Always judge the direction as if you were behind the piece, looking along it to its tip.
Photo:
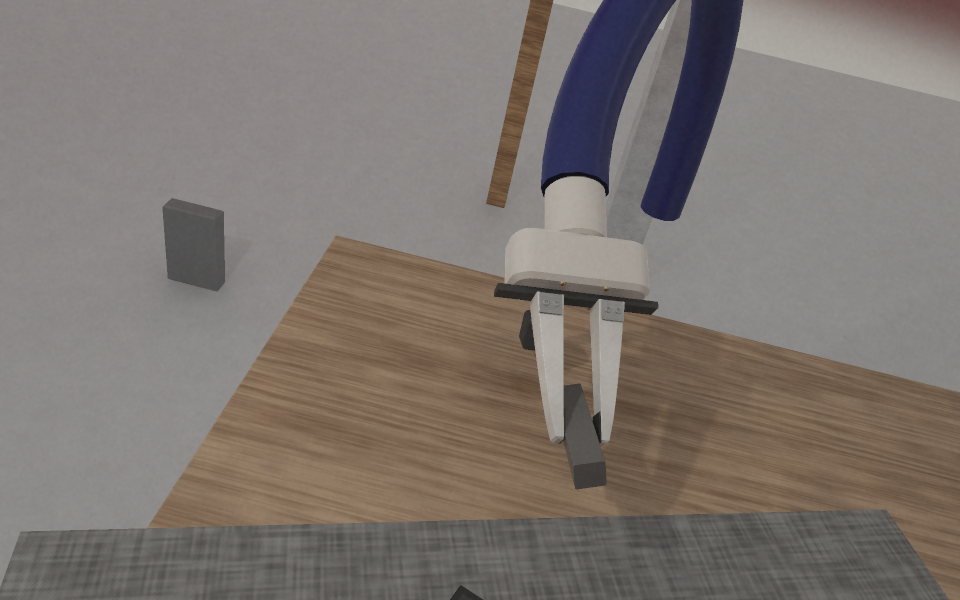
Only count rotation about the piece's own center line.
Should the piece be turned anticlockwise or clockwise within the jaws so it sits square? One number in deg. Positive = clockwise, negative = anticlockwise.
-17
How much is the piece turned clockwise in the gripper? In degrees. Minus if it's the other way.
+17
